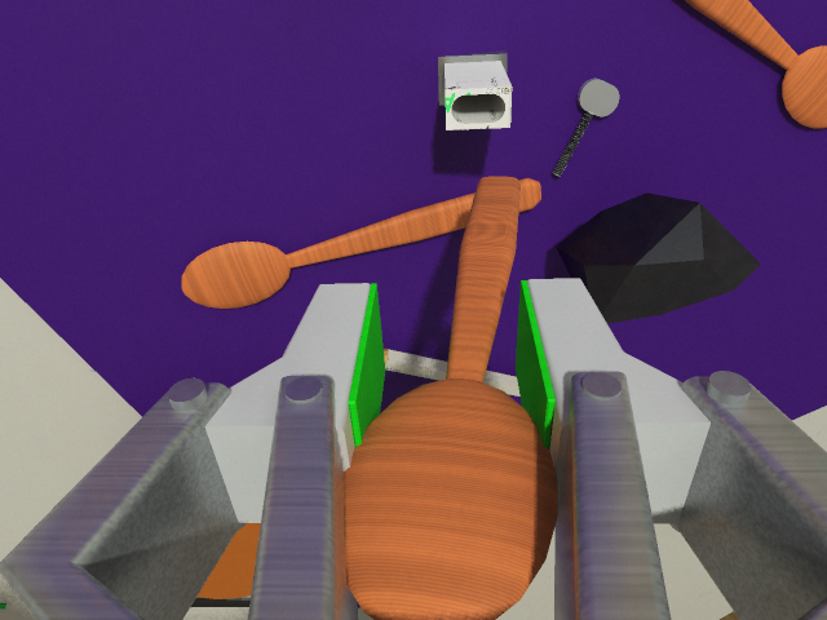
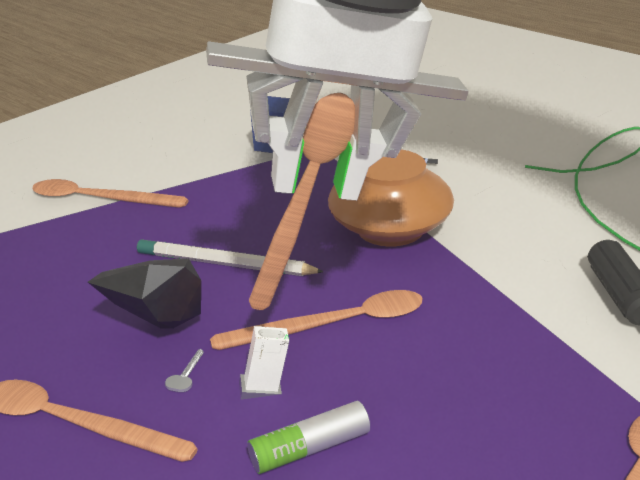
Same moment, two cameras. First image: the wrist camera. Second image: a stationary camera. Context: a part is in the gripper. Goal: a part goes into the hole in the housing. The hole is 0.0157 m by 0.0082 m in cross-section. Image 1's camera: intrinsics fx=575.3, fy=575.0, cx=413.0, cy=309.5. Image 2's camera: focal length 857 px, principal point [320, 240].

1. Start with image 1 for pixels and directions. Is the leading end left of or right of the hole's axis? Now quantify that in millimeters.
right, 1.6 mm
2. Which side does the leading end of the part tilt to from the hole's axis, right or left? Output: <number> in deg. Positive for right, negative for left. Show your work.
Leading end at [499, 181]
50 mm back along its center line: [487, 248]
If it were straight, that would be at [517, 260]
The difference has a component of 26.4 px left
At about 4.3 px/mm, that's 26.4 / 4.3 = 6.1 mm
Its tail end leans asin(6.1 / 50) = 7° that way, so its leading end points right
Final answer: 7
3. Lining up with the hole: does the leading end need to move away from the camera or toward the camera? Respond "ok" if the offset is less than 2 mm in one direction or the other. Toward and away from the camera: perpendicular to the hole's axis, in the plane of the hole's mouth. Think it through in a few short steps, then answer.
Image 1: leading end at [499, 181], hole at [478, 109]
Image 2: leading end at [257, 307], hole at [271, 333]
Let g be the gap along the axis, d the offset away from image 1's camera, and s the offset to the right in image 1
s ≈ 1.6 mm
In image 1 it looks 22.3 mm out along the axis: 0.26 g + 0.97 d - 0.02 s = 22.3
In image 2 it looks 13.2 mm out along the axis: 0.81 g + 0.53 d - 0.26 s = 13.2
Solving: g = 2.1 mm, d = 22.5 mm
Final answer: toward
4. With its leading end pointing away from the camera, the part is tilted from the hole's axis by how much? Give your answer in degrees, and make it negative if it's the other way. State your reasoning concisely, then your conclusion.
Leading end at [499, 181]
50 mm back along its center line: [487, 248]
If it were straight, that would be at [517, 260]
The difference has a component of 17.2 px toward the camera
At about 3.71 px/mm, that's 17.2 / 3.71 = 4.6 mm
Its tail end leans asin(4.6 / 50) = 5° that way, so its leading end points away from the camera
Final answer: 5
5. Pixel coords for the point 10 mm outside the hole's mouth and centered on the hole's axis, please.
[480, 118]
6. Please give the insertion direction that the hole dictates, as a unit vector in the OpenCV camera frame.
[0.04, -0.56, 0.83]
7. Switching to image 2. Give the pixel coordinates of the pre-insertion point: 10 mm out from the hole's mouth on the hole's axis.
[274, 319]
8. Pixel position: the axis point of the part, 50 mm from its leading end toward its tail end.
[284, 240]
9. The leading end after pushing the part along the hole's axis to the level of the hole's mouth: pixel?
[256, 310]
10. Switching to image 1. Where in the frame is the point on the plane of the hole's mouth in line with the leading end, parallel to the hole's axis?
[499, 179]
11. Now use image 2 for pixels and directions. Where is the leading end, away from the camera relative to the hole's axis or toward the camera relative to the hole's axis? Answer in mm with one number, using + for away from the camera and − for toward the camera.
19.8
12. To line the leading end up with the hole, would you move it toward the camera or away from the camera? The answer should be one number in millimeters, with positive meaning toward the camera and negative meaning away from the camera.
19.8
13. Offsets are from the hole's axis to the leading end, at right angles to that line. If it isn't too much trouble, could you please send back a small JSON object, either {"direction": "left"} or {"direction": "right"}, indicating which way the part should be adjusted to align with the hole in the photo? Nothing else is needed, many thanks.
{"direction": "right"}
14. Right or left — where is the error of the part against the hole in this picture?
Left
